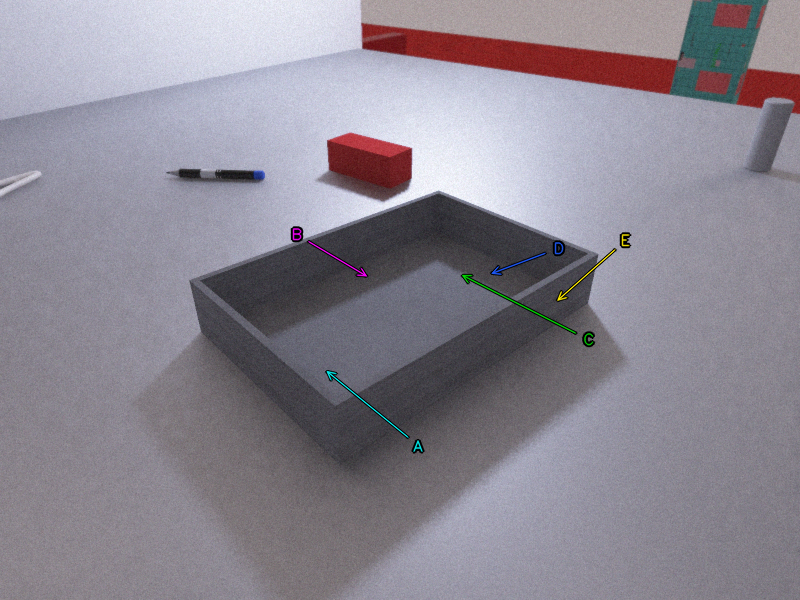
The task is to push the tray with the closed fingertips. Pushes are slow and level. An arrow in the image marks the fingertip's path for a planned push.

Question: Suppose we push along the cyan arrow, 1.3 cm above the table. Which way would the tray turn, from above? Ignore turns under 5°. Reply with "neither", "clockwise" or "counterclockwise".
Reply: clockwise

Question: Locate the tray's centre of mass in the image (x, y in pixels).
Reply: [402, 302]
